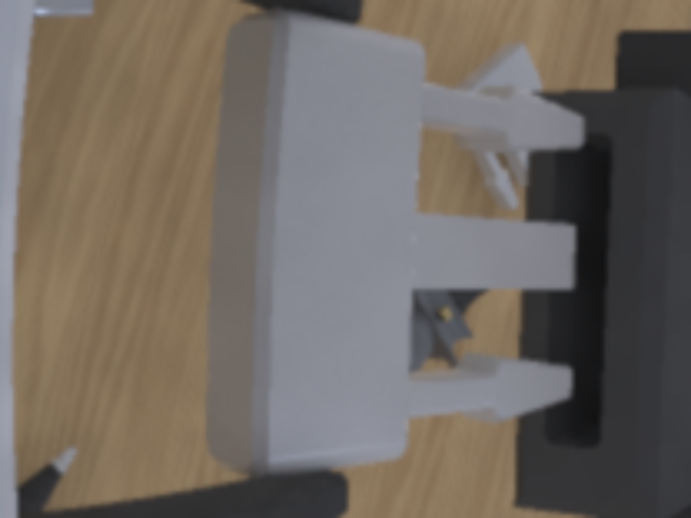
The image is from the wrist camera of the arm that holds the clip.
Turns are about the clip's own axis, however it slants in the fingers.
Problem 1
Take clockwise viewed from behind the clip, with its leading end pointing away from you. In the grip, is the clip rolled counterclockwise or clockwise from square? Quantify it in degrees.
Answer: 3° clockwise
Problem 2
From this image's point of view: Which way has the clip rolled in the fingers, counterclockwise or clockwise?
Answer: Clockwise
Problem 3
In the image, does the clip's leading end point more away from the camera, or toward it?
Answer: Away
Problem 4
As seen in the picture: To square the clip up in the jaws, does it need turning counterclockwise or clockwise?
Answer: Counterclockwise
